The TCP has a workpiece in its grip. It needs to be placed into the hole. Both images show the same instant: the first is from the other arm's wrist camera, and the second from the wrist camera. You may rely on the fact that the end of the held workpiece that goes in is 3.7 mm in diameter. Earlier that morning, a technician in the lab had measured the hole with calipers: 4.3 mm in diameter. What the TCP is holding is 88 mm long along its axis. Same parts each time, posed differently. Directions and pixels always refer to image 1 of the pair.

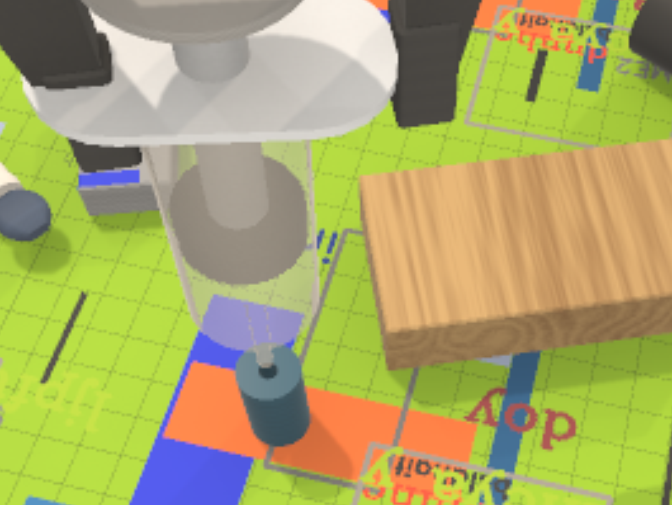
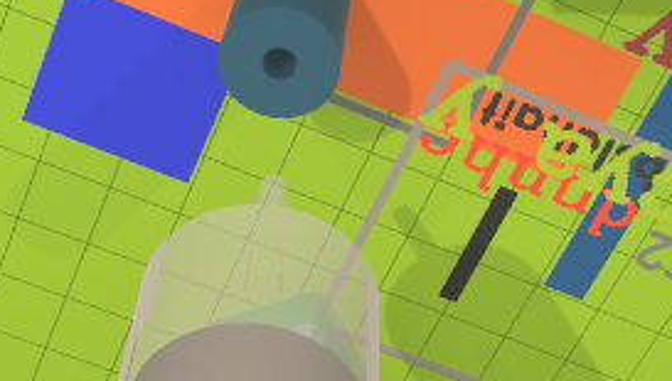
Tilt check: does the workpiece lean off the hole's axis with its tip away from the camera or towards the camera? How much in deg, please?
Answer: away, 1 deg
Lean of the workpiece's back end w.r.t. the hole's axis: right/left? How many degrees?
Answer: right, 2 deg

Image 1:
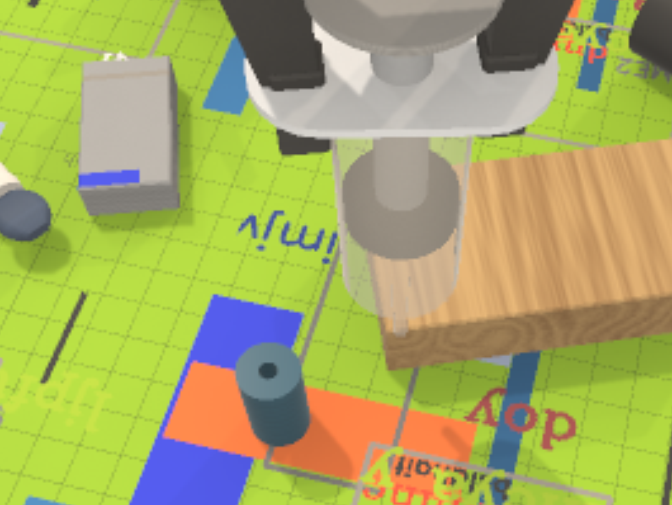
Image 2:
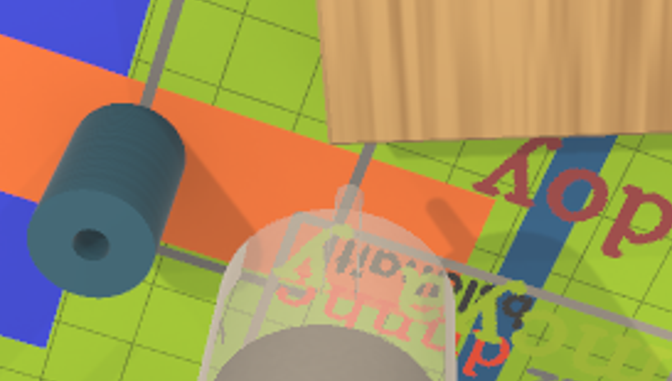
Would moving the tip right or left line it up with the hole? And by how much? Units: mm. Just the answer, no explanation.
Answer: left, 30 mm
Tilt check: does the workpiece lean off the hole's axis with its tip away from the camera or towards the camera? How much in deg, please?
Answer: away, 1 deg
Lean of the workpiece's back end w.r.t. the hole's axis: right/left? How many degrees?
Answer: 0 deg

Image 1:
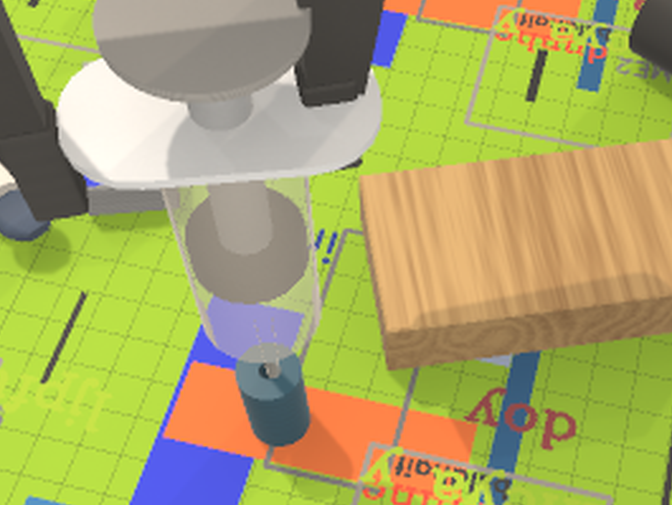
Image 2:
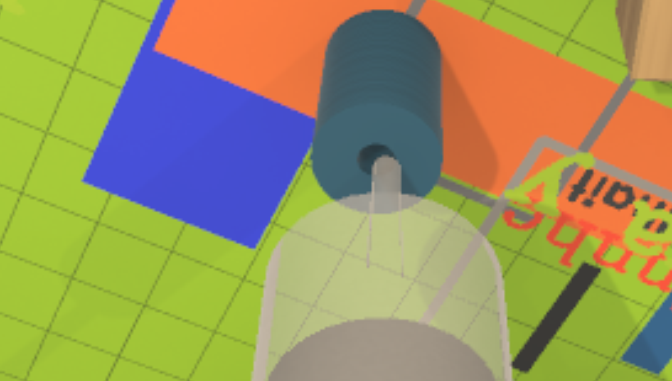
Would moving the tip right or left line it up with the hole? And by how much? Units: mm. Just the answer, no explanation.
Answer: left, 1 mm
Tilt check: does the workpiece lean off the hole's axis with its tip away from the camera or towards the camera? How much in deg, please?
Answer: 0 deg
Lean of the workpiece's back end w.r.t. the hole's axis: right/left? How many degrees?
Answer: right, 1 deg

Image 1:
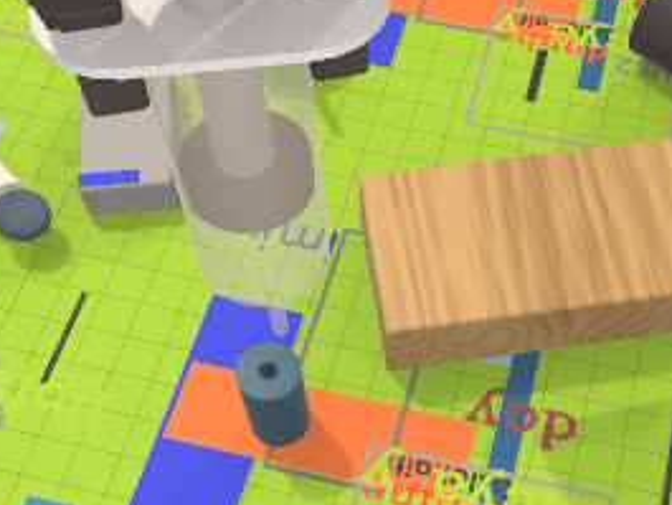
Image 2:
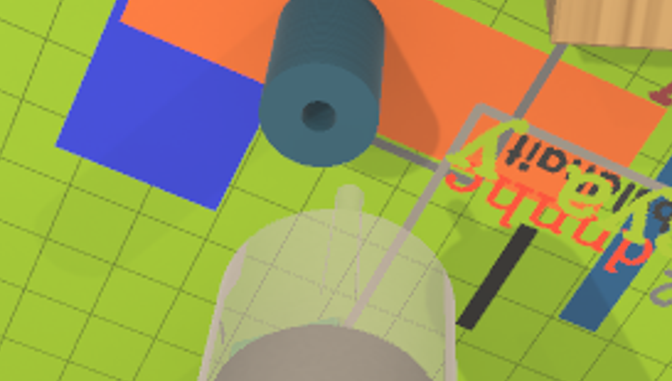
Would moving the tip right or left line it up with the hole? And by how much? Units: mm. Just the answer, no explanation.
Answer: left, 5 mm
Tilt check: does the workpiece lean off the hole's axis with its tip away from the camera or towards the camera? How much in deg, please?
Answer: towards, 3 deg

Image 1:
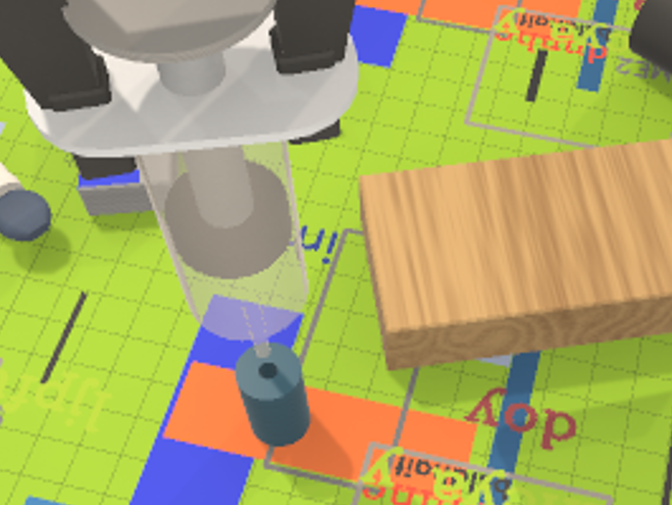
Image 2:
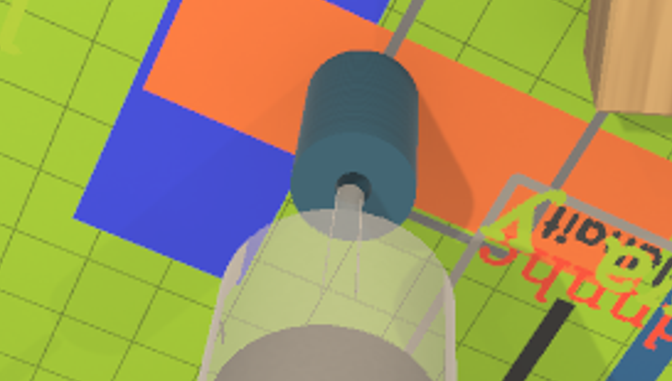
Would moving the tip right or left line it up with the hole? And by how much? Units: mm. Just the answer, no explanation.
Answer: 0 mm
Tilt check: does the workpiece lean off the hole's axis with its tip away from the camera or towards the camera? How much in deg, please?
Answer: 0 deg
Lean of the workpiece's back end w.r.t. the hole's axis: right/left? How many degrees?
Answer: 0 deg
